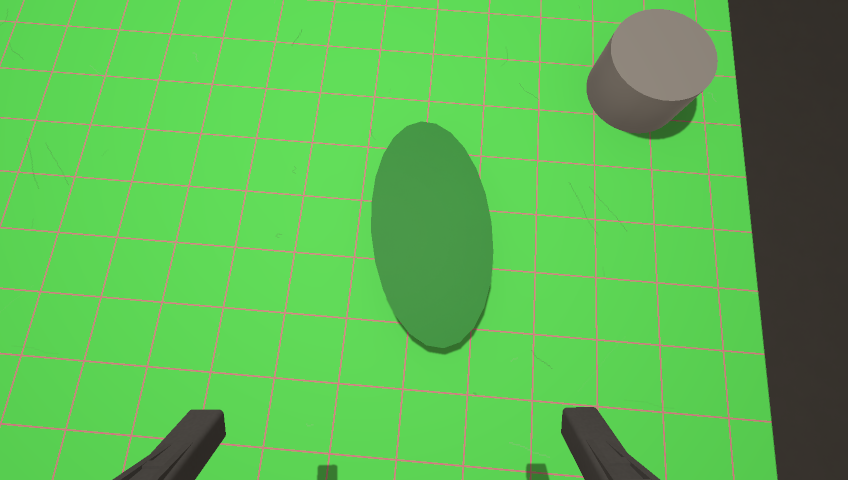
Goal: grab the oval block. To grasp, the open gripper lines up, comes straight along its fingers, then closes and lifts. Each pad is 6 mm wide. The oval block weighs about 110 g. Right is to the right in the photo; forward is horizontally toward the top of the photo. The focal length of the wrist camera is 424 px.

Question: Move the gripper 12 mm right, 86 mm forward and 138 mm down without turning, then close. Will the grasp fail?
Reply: No.

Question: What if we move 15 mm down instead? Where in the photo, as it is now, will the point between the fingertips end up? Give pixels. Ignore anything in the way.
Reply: (396, 413)

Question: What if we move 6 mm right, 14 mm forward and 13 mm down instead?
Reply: (417, 364)
